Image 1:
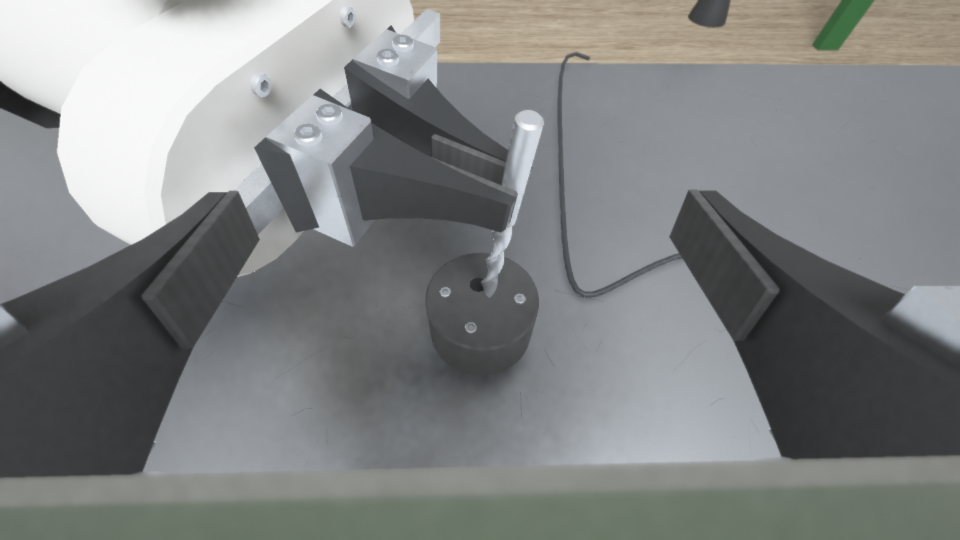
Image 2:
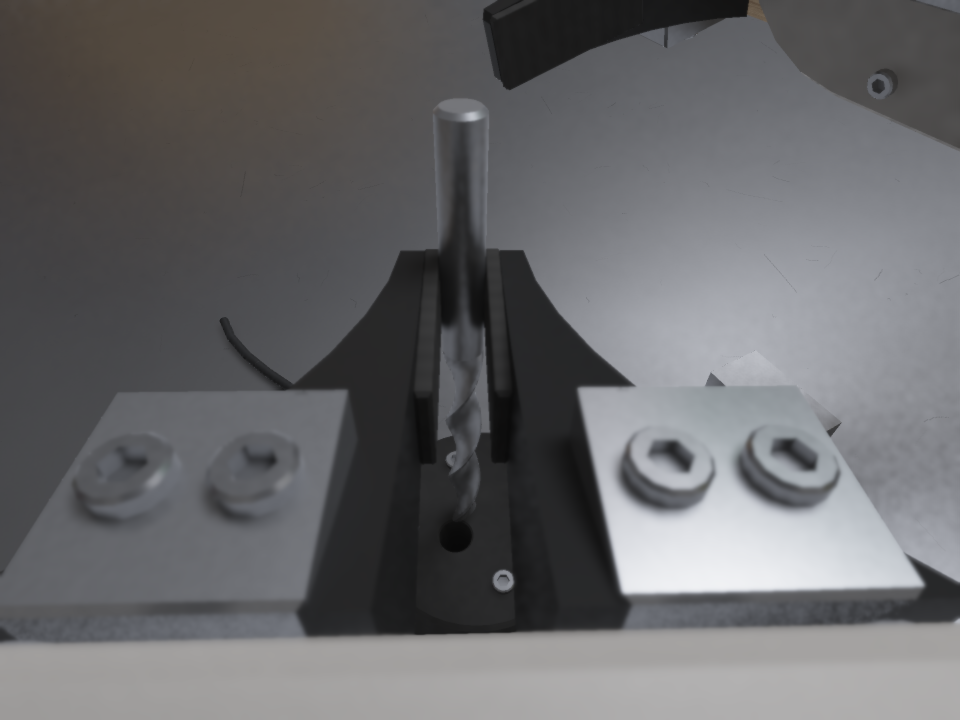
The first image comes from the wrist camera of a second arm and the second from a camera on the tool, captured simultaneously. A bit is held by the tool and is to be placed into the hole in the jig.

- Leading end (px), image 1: (487, 290)
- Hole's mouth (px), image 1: (478, 283)
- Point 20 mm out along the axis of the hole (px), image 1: (479, 253)
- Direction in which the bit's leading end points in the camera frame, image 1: [-0.10, 0.51, 0.86]
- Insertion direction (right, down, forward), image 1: [-0.02, 0.58, 0.82]
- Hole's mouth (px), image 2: (455, 535)
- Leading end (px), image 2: (464, 511)
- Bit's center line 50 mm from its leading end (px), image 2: (462, 323)
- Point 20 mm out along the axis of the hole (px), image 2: (449, 486)
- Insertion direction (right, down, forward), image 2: [0.02, 0.67, 0.74]
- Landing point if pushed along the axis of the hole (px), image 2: (464, 514)
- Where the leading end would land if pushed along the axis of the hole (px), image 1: (487, 291)

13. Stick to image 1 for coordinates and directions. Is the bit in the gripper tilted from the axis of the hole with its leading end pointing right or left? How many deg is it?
Left, 5°

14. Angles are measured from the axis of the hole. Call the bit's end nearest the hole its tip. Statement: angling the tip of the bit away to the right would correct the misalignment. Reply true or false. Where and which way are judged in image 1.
true

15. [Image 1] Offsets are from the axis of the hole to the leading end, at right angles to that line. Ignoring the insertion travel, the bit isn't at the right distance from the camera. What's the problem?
It's too close to the camera.

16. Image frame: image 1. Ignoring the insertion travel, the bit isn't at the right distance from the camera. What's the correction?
Move it farther from the camera.

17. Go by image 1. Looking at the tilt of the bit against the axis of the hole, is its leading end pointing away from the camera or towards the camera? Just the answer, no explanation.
Away

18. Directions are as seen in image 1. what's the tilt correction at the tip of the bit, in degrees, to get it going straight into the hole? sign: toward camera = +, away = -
+4°

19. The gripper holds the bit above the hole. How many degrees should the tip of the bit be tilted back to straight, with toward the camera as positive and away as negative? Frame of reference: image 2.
-6°

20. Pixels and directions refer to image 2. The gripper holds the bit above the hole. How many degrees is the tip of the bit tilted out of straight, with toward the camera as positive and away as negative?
+6°
